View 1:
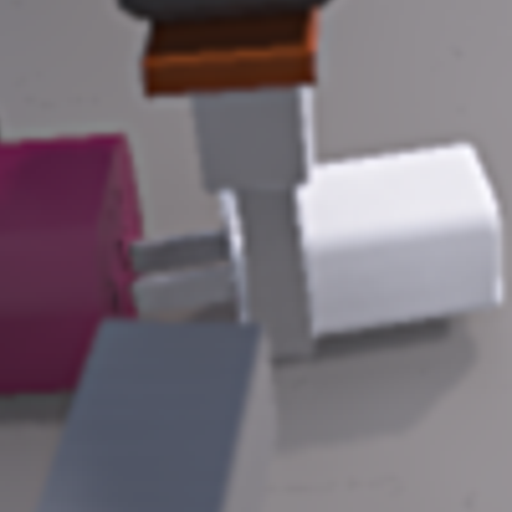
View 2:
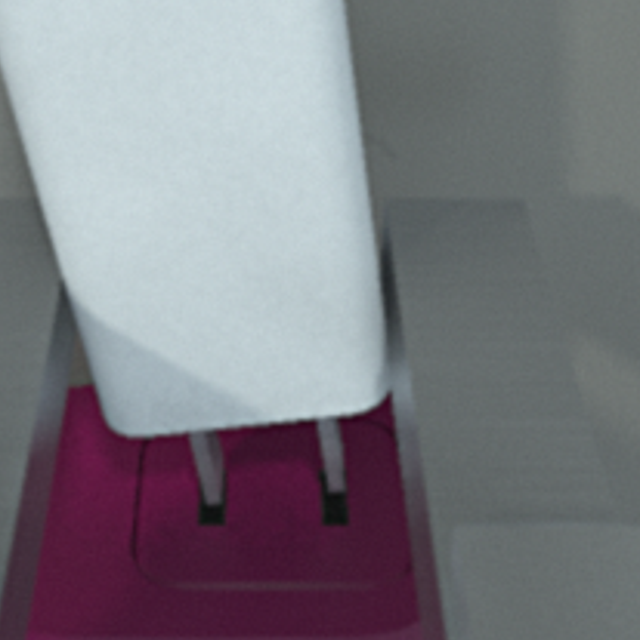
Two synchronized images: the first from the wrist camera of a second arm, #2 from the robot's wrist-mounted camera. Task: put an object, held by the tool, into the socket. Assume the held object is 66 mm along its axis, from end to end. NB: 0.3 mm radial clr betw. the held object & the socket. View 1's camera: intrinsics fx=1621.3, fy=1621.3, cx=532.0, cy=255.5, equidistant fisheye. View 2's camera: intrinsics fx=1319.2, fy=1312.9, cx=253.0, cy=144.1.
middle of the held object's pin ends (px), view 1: (131, 278)
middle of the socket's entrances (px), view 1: (118, 275)
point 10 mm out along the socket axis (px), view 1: (172, 271)
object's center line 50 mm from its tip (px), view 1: (399, 237)
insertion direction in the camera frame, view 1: [-1.00, 0.07, -0.07]
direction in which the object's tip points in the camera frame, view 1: [-0.97, 0.15, -0.19]
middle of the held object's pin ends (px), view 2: (275, 476)
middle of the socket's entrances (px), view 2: (273, 496)
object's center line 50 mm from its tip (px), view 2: (191, 67)
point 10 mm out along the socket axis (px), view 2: (274, 428)
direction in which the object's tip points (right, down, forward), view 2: [0.15, 0.83, 0.54]
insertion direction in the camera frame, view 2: [0.00, 0.83, 0.55]
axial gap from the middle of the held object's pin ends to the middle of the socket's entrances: 2.3 mm
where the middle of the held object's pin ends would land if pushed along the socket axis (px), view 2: (275, 491)
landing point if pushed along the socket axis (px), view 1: (119, 279)
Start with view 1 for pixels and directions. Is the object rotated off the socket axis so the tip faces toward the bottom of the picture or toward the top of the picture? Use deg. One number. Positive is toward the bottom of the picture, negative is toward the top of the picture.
5
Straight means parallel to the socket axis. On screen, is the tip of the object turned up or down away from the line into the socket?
down
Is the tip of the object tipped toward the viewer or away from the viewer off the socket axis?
toward
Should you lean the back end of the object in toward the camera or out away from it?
toward
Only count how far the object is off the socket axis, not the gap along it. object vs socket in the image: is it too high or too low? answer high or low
low
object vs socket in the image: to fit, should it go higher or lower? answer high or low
high
